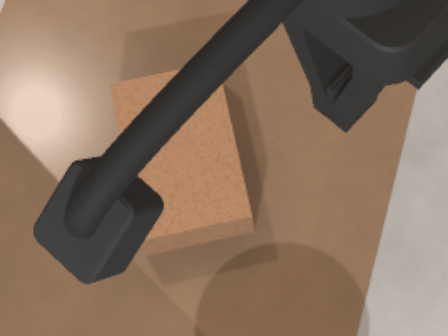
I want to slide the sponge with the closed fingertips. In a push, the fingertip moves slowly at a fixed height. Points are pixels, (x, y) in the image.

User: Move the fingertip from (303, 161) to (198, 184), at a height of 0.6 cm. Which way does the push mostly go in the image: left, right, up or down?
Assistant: left

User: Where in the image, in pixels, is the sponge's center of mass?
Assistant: (181, 157)

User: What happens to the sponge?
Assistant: It slides, and turns clockwise by about 25° (seen from above).
